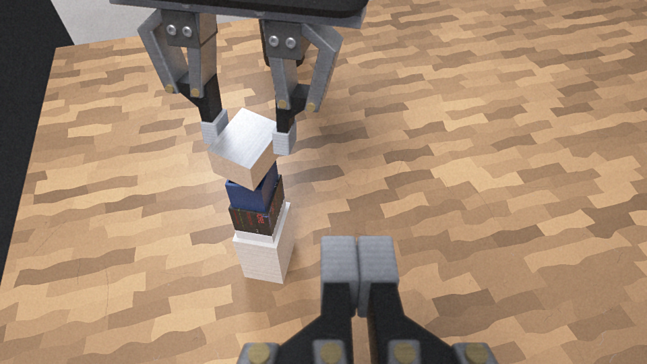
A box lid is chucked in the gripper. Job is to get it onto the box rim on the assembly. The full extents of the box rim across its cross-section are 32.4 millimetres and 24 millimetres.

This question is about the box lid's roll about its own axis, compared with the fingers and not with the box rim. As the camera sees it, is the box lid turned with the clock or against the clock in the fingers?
with
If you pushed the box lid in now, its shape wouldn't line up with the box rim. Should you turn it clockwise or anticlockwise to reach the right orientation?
Turn it anticlockwise.
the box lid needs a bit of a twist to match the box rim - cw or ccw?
ccw
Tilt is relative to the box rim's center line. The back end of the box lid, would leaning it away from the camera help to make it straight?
Yes
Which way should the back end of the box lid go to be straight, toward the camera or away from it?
Away from the camera, by 6°.
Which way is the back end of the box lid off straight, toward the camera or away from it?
Toward the camera, by 6°.
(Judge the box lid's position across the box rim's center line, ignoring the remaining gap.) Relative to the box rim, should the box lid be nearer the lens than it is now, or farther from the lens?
Farther
